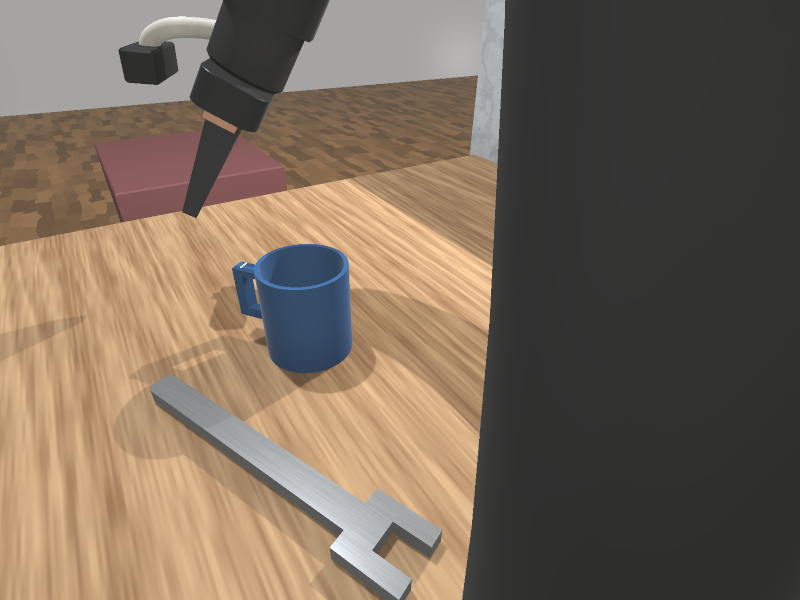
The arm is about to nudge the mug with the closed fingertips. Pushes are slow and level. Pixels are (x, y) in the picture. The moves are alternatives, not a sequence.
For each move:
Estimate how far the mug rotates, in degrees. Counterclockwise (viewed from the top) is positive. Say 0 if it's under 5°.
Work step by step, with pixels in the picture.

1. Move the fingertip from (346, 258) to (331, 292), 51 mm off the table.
Center of mass: (300, 311)
Looking along the push, its line passes 26 mm left of the center of mass.
Pushing on the left turns it clockwise.
Answer: -28

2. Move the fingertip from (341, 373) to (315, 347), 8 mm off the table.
Center of mass: (300, 311)
The line of the push goes through the center of mass.
That leaves almost no lever to turn it.
Answer: 0

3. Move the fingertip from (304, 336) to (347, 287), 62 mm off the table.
Center of mass: (300, 311)
Looking along the push, its line passes 41 mm right of the center of mass.
Pushing on the right turns it counterclockwise.
Answer: 23

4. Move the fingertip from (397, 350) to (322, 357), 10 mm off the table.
Center of mass: (300, 311)
Looking along the push, its line passes 33 mm left of the center of mass.
Pushing on the left turns it clockwise.
Answer: -18

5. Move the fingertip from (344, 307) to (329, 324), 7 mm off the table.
Center of mass: (300, 311)
Looking along the push, its line passes 12 mm left of the center of mass.
Pushing on the left turns it clockwise.
Answer: -7
